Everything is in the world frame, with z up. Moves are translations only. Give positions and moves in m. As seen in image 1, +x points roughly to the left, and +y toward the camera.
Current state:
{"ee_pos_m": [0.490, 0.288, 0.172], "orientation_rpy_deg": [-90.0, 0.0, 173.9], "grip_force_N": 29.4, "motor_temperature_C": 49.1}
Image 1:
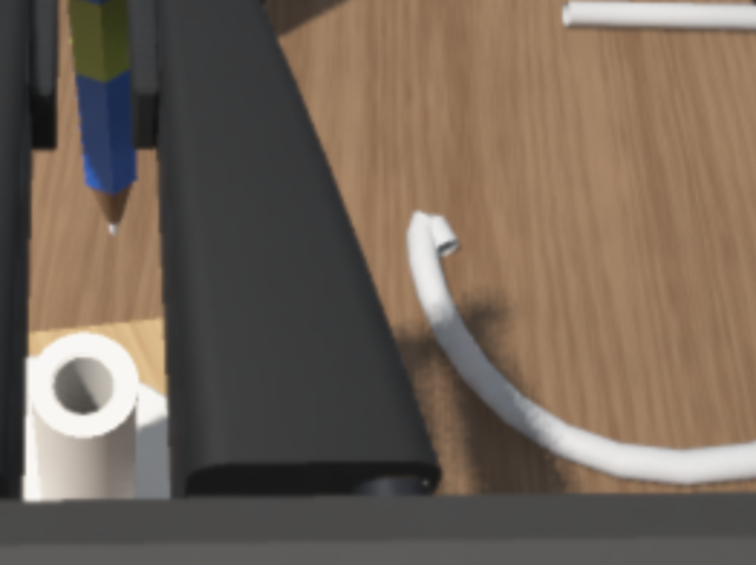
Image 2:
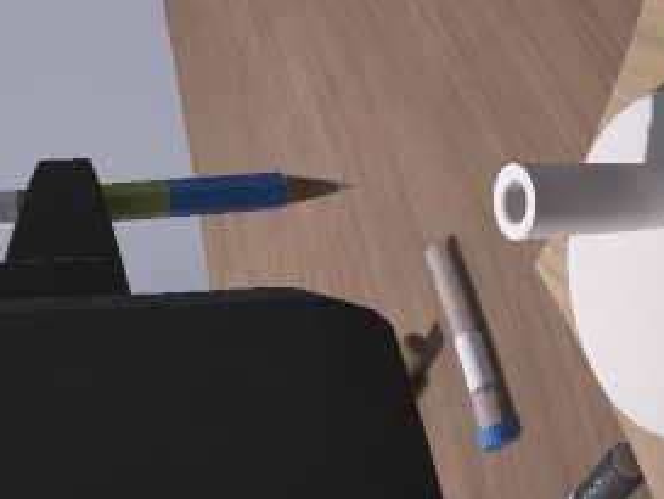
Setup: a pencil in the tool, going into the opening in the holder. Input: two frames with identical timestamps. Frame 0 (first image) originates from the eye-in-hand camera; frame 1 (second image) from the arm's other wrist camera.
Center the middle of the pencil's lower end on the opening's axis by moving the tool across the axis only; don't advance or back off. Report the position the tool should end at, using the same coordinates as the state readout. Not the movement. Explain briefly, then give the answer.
Now at [0.490, 0.288, 0.172]
Move by [0.005, 0.001, 0.000]
x: 0.490 + 0.005 = 0.495
y: 0.288 + 0.001 = 0.289
z: 0.172 + 0.000 = 0.172
=> [0.495, 0.289, 0.172]
